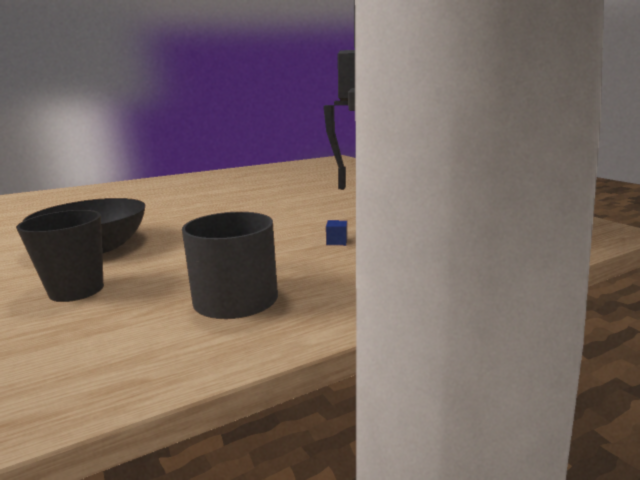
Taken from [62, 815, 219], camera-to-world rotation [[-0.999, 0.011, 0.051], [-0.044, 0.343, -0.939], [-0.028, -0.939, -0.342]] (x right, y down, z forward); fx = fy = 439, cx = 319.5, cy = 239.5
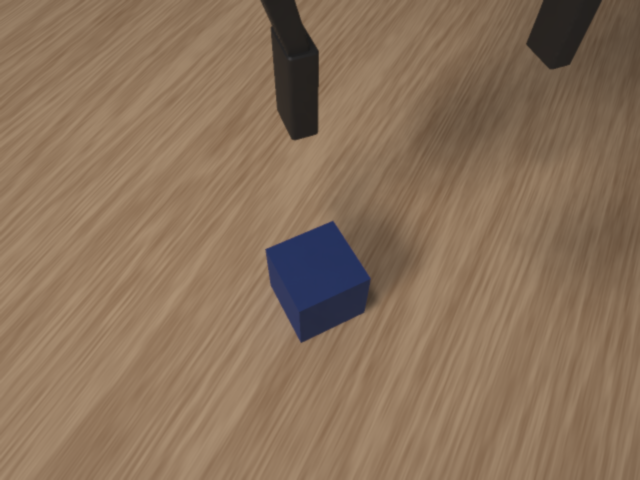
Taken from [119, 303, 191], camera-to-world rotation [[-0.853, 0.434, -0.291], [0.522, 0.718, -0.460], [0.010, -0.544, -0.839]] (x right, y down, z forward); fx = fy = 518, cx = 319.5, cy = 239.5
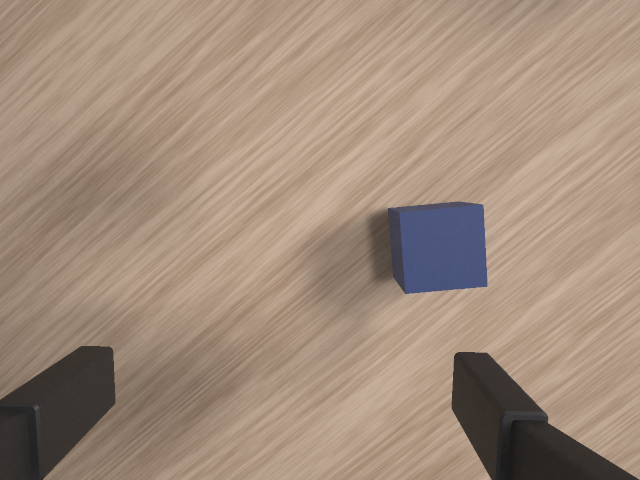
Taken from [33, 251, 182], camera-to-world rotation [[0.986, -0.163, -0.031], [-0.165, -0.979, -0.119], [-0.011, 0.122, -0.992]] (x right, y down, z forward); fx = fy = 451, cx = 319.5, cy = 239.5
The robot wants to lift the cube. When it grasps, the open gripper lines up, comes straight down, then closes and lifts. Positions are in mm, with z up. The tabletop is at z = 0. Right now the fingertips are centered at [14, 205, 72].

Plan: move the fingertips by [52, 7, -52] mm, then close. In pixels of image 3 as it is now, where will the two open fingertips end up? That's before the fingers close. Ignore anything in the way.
[314, 274] and [551, 277]

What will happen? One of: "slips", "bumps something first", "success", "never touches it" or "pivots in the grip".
success

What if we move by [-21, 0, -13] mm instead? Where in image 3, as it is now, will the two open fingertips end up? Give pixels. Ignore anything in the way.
[63, 368] and [365, 373]

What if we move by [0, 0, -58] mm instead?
[185, 312] and [409, 315]

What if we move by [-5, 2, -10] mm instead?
[113, 354] and [424, 359]

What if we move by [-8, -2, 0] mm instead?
[88, 388] and [423, 394]

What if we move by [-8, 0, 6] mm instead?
[72, 389] and [426, 395]
